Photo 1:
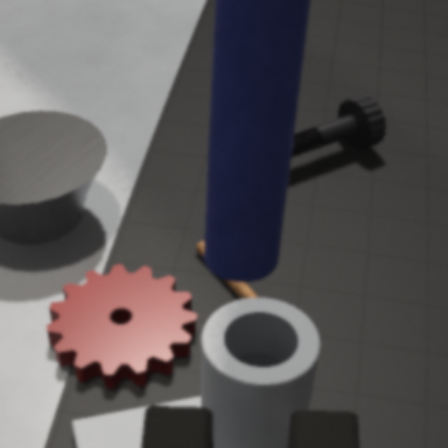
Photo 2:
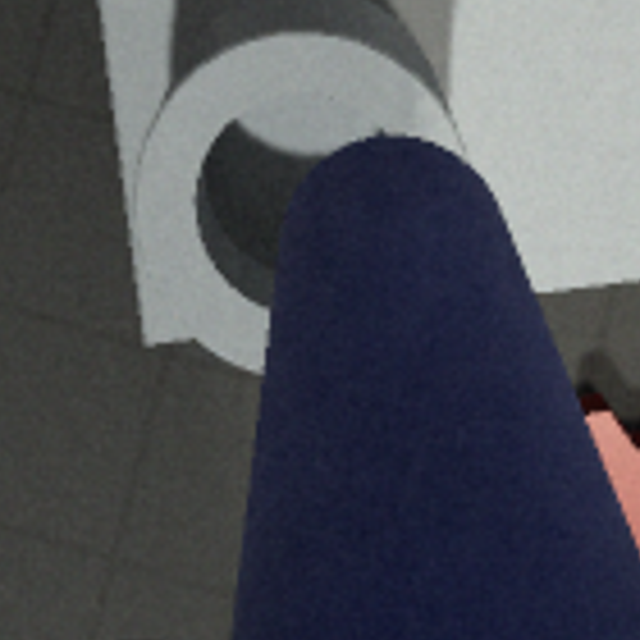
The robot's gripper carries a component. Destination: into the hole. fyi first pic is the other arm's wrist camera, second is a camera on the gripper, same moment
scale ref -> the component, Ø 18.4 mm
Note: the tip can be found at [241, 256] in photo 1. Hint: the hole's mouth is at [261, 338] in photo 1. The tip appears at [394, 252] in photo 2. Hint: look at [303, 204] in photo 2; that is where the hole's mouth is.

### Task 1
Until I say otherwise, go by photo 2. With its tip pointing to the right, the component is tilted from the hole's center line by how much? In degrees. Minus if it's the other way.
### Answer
0
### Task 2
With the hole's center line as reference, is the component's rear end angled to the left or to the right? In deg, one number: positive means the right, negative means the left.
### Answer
0
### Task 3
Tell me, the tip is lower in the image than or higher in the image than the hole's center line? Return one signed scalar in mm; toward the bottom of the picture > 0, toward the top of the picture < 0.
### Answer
-2
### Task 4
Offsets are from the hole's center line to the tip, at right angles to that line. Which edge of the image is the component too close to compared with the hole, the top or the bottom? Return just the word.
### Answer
top
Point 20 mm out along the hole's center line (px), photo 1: [266, 287]
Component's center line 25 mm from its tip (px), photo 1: [247, 176]
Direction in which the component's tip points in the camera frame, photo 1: [-0.08, 0.57, 0.82]
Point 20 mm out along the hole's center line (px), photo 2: [302, 246]
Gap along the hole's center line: 34 mm
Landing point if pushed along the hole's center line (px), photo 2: [381, 179]
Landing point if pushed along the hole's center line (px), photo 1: [235, 347]
